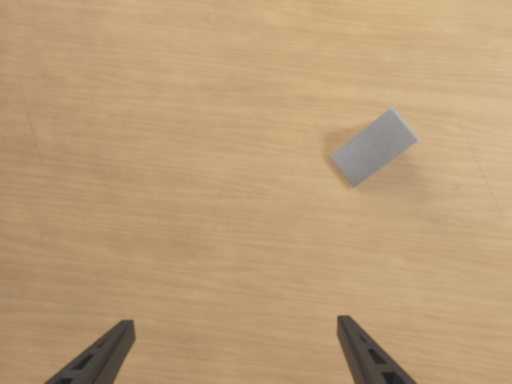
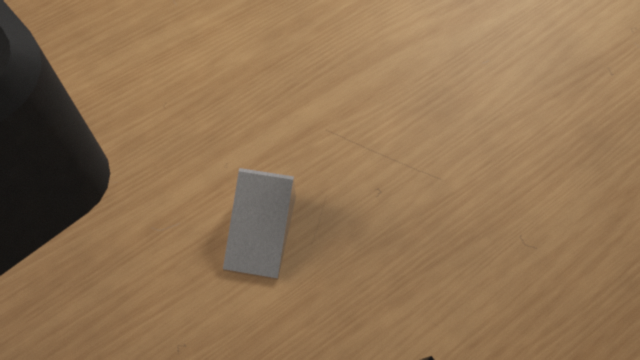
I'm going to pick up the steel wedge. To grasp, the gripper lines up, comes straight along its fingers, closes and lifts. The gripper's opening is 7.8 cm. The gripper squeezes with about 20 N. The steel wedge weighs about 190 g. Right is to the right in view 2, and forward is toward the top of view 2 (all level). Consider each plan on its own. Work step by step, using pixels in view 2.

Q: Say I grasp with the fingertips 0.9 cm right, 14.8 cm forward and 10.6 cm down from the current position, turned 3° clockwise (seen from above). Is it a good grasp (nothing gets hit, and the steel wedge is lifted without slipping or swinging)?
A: Open fingertips: (217, 247) and (325, 164)
Their height above the table: 1.5 cm
Way in: clear.
The fingers overlap it by 1.0 cm from their tips.
They meet a corner or a slope.
That's too steep for friction to hold.
Answer: No.

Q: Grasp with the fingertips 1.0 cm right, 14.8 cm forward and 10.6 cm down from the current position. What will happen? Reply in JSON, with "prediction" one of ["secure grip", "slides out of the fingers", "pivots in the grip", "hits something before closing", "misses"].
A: Open fingertips: (221, 250) and (324, 161)
Their height above the table: 1.5 cm
Way in: clear.
The fingers overlap it by 1.0 cm from their tips.
They meet a corner or a slope.
That's too steep for friction to hold.
Answer: {"prediction": "slides out of the fingers"}
